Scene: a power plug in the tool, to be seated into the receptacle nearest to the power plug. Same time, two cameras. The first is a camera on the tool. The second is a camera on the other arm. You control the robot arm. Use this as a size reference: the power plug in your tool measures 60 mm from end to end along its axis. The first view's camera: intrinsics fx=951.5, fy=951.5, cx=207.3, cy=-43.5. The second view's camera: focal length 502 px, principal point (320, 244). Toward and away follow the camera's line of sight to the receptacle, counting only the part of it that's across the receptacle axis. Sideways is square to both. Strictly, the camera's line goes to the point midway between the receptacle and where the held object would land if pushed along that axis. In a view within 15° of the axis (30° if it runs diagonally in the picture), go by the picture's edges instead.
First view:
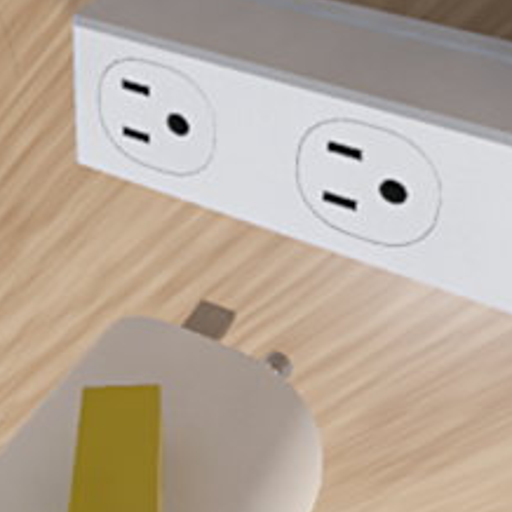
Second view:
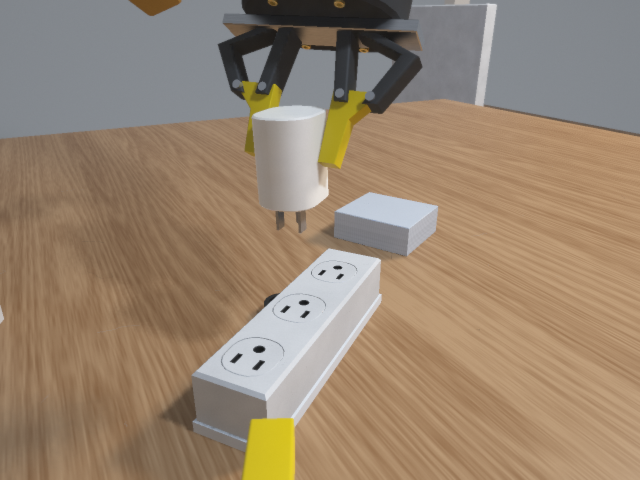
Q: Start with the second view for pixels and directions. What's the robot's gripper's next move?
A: Swing the power plug's back end 2° right, pivoting on its leading end. Move the power plug 1.2 mm right and 2.8 mm to the far side. Then push it straight in.
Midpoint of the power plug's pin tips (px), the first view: (247, 349)
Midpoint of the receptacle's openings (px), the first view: (365, 183)
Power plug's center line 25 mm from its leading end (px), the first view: (171, 464)
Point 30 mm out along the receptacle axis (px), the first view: (312, 272)
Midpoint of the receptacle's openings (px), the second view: (299, 307)
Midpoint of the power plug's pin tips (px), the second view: (295, 226)
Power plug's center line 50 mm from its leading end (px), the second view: (290, 131)
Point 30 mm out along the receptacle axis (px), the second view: (298, 260)
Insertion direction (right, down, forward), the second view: [0.00, 0.91, 0.41]
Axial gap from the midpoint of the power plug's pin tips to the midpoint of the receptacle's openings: 51.7 mm
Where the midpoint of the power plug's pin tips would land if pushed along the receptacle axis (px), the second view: (297, 310)
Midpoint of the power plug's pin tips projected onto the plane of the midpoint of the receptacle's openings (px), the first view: (351, 180)

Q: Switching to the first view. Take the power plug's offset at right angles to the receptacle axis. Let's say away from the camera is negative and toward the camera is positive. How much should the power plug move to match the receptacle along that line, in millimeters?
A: +1.3 mm
